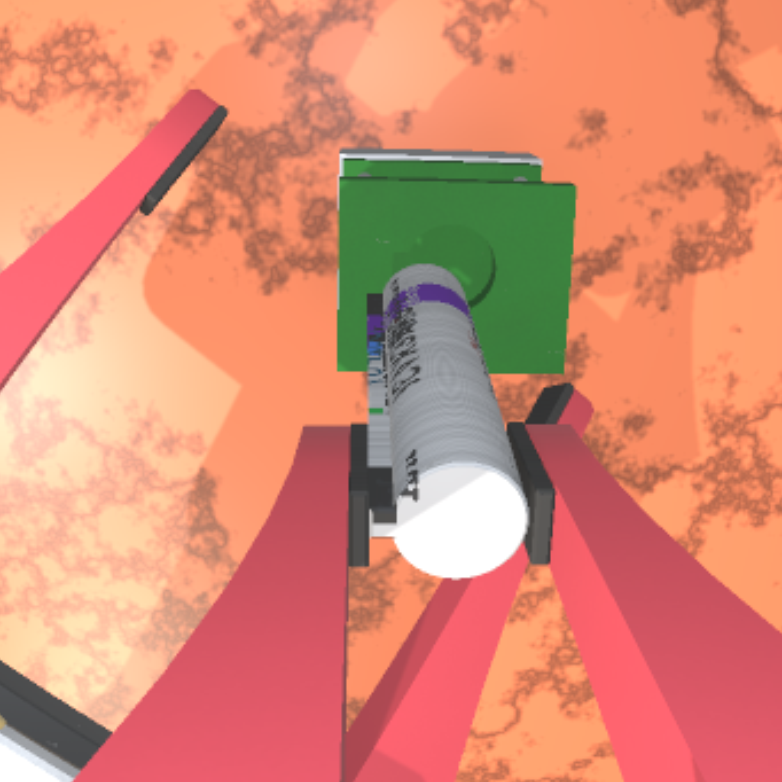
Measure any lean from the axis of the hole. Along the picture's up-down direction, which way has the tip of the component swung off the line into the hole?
Upward
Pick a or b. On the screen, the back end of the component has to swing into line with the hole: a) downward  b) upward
b
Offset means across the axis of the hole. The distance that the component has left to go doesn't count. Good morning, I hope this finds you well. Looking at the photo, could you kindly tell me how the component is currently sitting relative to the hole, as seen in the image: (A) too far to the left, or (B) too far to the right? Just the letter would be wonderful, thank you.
A
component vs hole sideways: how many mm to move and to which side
6.6 mm, right
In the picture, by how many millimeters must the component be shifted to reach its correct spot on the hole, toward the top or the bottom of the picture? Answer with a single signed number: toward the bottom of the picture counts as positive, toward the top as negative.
-4.4 mm
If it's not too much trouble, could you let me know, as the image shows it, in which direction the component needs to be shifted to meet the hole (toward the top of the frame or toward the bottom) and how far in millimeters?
Toward the top of the frame, 4.4 mm
